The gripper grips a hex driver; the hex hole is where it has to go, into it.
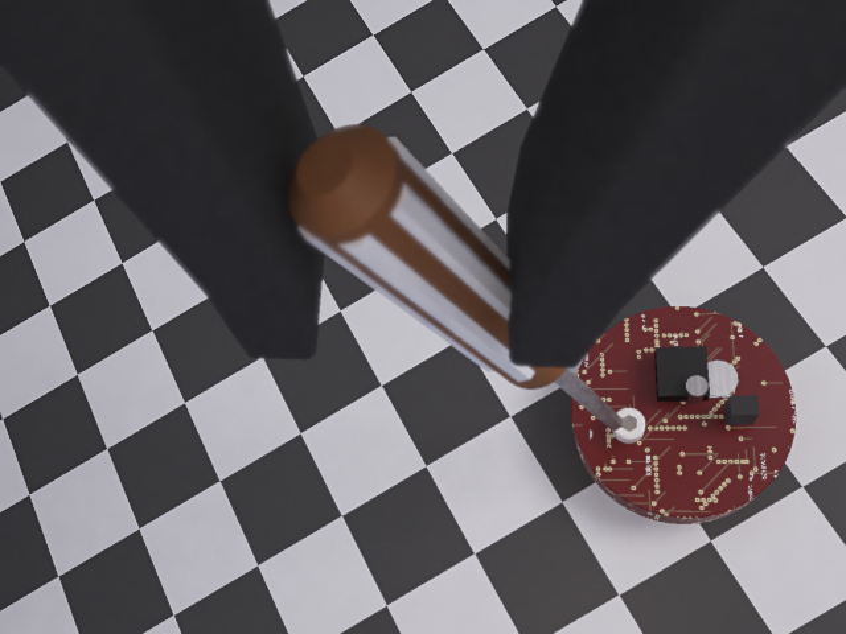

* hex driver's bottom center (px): (615, 423)
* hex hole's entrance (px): (628, 423)
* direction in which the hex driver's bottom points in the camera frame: [0.44, 0.32, 0.84]
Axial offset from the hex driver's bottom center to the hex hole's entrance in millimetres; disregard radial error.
Hard to tell when looking along the axis: about 0 to 11 mm. A look from the side would help.
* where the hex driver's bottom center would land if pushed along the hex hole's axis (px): (615, 429)
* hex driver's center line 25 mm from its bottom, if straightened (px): (617, 393)
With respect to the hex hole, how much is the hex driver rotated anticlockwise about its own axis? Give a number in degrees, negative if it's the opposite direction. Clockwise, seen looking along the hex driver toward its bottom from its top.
0
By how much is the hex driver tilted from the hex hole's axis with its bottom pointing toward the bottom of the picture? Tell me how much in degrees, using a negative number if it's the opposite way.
2
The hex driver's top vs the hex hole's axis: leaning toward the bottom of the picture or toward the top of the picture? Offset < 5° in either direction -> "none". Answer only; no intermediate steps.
none
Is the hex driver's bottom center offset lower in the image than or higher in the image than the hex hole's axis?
lower
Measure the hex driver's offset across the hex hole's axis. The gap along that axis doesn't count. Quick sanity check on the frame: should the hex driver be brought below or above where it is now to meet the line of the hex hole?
Above
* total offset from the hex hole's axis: 3 mm
